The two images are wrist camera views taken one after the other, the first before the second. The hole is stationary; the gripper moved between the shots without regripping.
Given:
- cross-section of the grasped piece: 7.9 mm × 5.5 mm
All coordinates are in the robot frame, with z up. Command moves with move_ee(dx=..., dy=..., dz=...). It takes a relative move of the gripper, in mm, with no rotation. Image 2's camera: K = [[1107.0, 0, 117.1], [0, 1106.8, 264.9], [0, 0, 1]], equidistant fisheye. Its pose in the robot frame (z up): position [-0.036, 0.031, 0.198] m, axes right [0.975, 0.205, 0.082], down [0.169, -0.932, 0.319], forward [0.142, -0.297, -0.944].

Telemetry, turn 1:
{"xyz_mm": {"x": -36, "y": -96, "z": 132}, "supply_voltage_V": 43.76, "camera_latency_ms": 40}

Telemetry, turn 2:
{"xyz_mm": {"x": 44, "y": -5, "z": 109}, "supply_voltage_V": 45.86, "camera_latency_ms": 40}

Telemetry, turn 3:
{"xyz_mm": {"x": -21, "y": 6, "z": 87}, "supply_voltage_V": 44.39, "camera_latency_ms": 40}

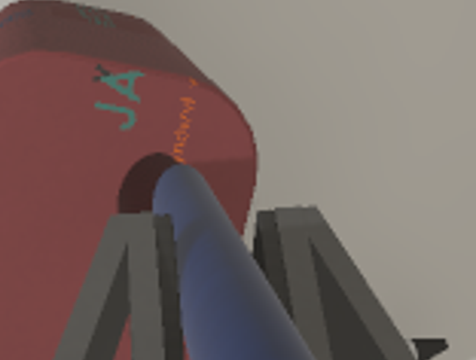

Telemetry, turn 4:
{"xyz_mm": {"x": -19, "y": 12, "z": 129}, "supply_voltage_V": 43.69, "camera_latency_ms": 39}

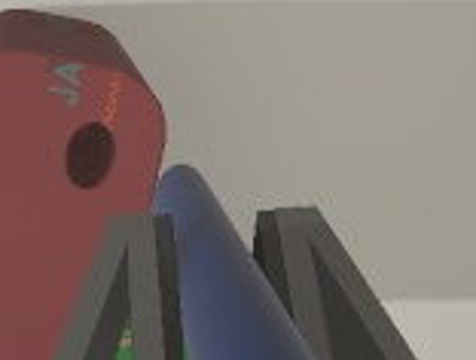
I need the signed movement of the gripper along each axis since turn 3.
{"x": 2, "y": 6, "z": 42}
